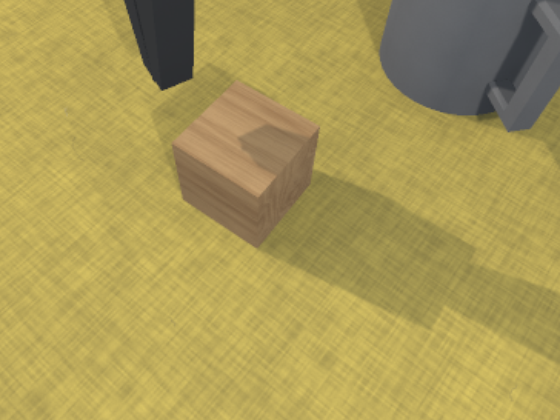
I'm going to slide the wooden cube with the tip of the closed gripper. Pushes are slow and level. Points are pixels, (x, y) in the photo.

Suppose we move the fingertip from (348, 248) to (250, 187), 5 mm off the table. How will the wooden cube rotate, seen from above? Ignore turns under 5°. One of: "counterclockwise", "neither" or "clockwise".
neither

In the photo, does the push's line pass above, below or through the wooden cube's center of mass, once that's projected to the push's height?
Through it

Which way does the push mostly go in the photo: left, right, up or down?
left
